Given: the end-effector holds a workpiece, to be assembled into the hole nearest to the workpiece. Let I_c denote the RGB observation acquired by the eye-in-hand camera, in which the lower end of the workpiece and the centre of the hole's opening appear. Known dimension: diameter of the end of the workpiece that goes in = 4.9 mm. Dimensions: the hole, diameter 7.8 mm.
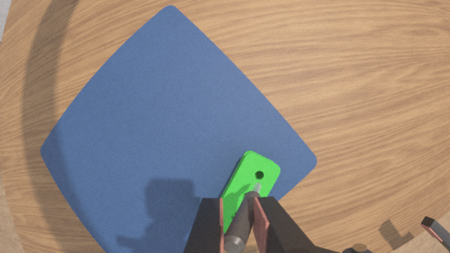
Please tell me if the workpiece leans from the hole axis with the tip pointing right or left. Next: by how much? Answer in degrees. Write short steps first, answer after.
Tip at (259, 181)
50 mm back along its center line: (244, 217)
If it were straight, that would be at (270, 205)
The difference has a component of 24.2 px left
At about 1.95 px/mm, that's 24.2 / 1.95 = 12.4 mm
Its rear end leans asin(12.4 / 50) = 14° that way, so its tip points right
=> 14 degrees right
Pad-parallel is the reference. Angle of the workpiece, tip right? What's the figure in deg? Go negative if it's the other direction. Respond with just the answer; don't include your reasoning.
19
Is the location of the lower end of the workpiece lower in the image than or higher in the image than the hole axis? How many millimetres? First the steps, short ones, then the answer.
Tip at (259, 181), hole at (259, 175)
Gap along the axis ≈ 19.0 mm
Pushed straight in, it lands at (256, 176)
Its miss has a component of 1.1 px toward the bottom of the picture
Scale that way ≈ 1.17 px/mm
Offset = 1.1 / 1.17 = 0.9 mm
=> 0.9 mm lower
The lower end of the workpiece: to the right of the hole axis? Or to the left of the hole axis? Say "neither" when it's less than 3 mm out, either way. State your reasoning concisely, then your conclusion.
Tip at (259, 181), hole at (259, 175)
Gap along the axis ≈ 19.0 mm
Pushed straight in, it lands at (256, 176)
Its miss has a component of 2.7 px left
Scale that way ≈ 1.2 px/mm
Offset = 2.7 / 1.2 = 2.3 mm
=> neither
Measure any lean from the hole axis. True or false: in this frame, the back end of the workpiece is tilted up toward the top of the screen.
False
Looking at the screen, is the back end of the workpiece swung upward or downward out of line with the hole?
downward
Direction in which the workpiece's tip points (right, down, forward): [0.31, -0.11, 0.95]
